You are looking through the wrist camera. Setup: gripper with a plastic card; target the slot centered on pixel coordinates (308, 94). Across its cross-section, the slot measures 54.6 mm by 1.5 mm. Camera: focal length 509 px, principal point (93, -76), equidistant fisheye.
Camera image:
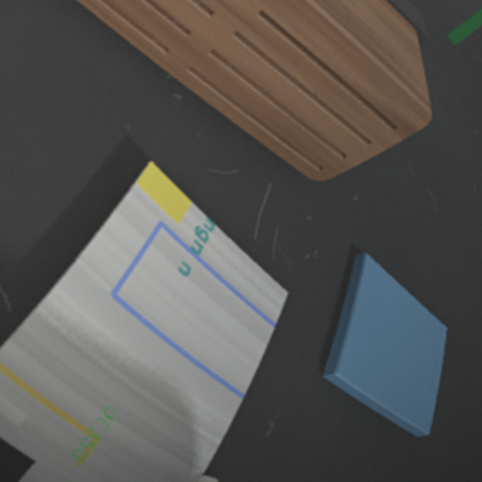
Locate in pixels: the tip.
(223, 234)
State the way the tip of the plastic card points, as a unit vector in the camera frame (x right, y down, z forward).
[0.52, -0.31, 0.80]
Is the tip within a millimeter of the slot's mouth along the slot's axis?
no
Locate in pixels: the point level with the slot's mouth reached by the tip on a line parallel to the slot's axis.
(248, 133)
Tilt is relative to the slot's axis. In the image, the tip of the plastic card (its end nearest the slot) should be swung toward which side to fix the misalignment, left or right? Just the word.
left
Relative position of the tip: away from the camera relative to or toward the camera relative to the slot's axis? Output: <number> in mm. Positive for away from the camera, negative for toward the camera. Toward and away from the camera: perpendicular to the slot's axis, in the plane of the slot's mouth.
+18
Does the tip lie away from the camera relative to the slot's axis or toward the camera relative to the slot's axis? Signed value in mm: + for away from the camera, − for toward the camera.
+18
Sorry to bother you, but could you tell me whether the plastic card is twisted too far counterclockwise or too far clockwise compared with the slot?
Clockwise
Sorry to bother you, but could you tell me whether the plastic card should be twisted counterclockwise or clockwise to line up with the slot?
Counterclockwise
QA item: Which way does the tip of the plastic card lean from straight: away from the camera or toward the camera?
The tip leans 7° away from the camera.
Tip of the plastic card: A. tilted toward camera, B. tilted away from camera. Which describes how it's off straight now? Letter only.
B
